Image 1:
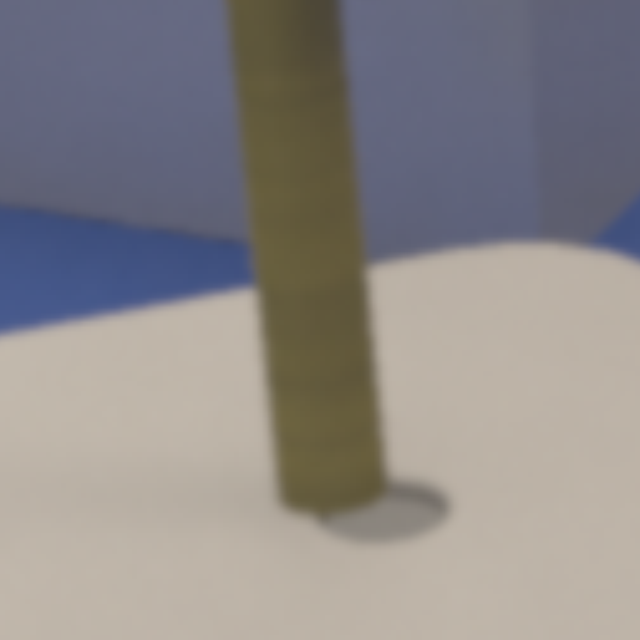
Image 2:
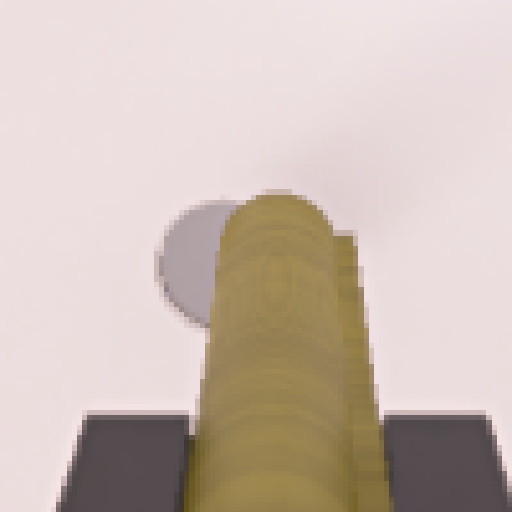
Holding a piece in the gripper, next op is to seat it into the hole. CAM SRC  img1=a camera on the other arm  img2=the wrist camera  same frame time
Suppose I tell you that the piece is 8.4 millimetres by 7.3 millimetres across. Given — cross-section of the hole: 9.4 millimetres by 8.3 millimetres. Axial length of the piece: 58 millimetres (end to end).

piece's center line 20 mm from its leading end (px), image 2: (275, 343)
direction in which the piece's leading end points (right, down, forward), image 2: [-0.01, -0.16, 0.99]
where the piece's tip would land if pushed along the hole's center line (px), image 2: (278, 246)
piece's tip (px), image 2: (278, 248)
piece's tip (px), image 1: (333, 492)
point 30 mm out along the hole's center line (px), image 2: (161, 423)
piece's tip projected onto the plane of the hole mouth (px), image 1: (333, 498)

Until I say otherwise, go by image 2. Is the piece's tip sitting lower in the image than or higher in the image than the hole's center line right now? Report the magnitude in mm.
1 mm higher

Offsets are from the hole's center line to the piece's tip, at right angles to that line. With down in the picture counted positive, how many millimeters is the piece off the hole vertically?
-1 mm
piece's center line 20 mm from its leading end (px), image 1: (303, 200)
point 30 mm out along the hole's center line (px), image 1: (356, 73)
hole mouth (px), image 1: (384, 508)
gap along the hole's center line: 0 mm

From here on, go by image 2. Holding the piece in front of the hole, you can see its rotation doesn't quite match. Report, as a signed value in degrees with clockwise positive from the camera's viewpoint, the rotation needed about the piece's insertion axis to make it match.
+23 degrees

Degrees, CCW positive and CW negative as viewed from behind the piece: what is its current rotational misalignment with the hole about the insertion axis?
23°
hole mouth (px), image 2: (224, 268)
